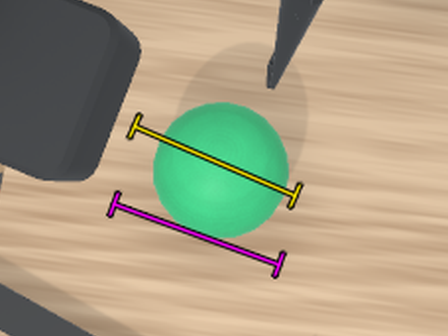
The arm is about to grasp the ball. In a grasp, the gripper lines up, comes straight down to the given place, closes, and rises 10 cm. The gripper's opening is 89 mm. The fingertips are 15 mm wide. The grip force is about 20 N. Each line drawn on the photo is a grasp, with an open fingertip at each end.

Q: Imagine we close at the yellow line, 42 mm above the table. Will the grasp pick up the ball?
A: Yes.
